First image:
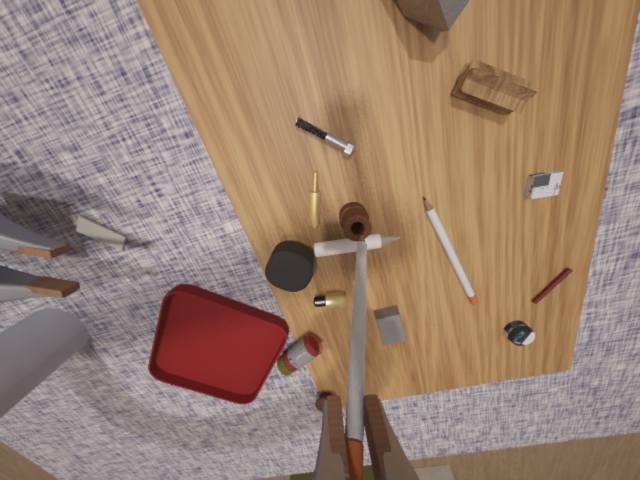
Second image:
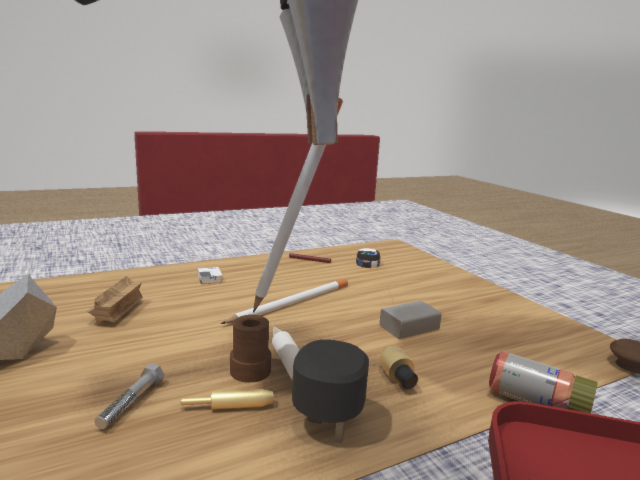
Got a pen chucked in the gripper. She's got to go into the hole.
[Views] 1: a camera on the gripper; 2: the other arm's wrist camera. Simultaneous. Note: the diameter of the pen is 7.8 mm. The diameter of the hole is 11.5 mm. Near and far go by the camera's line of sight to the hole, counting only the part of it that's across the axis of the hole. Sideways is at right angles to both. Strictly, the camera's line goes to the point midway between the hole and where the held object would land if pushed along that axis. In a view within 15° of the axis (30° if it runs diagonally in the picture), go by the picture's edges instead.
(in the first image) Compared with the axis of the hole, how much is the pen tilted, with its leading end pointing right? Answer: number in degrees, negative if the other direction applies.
14
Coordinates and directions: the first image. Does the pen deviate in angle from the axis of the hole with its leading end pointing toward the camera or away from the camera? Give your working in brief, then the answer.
Leading end at (362, 233)
50 mm back along its center line: (360, 279)
If it were straight, that would be at (373, 262)
The difference has a component of 14.1 px away from the camera
At about 1.3 px/mm, that's 14.1 / 1.3 = 10.8 mm
Its back end leans asin(10.8 / 50) = 12° that way, so its leading end points toward the camera
Answer: Toward
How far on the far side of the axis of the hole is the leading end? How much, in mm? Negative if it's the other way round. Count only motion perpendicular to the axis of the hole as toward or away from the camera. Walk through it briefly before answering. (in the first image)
The first image: leading end at (362, 233), hole at (357, 228)
The second image: leading end at (253, 312), hole at (251, 322)
Let g be the gap along the axis, d the offset away from the first image's camera, and s the offset to the right in the first image
s ≈ 2.5 mm
In the first image it looks 4.7 mm out along the axis: 0.38 g + 0.92 d - 0.02 s = 4.7
In the second image it looks 6.4 mm out along the axis: 0.89 g + 0.2 d + 0.4 s = 6.4
Solving: g = 5.4 mm, d = 2.9 mm
Answer: 2.9
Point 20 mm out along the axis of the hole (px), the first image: (360, 238)
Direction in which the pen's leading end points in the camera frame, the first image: [0.16, -0.65, 0.74]
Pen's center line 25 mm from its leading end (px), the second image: (265, 281)
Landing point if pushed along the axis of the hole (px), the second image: (253, 319)
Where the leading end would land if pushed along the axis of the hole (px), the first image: (361, 230)
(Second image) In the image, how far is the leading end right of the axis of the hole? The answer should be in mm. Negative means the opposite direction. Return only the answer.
1.5
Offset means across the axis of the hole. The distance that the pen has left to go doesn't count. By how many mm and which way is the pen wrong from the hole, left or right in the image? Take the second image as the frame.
1.5 mm right
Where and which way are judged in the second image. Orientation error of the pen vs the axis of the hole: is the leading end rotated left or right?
Left
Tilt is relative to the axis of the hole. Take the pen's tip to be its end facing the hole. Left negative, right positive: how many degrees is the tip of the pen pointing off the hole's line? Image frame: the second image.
-18°
